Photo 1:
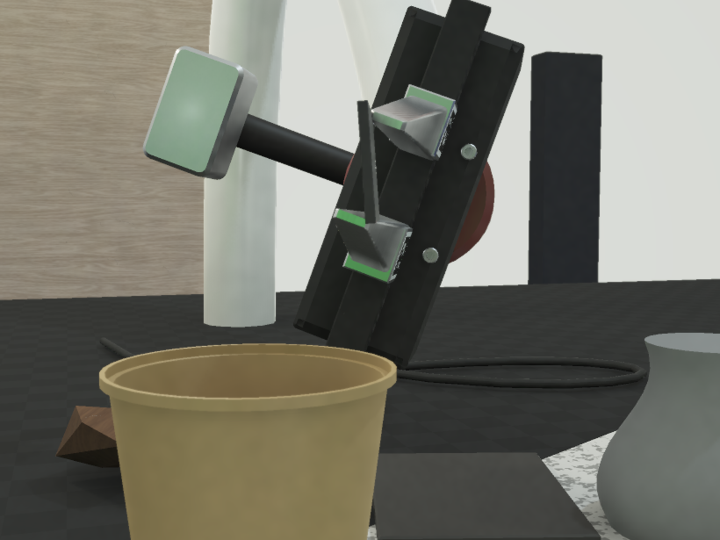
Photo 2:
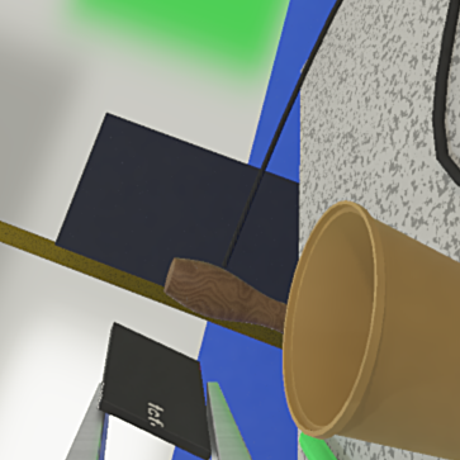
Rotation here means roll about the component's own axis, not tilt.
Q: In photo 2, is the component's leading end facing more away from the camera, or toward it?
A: away
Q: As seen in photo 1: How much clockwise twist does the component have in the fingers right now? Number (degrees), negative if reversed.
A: -24
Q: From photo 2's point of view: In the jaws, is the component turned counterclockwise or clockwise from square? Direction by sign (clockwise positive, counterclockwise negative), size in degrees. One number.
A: 24
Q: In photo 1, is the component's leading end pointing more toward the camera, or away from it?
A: toward
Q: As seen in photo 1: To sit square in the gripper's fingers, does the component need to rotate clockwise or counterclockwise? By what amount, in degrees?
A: clockwise, 24°
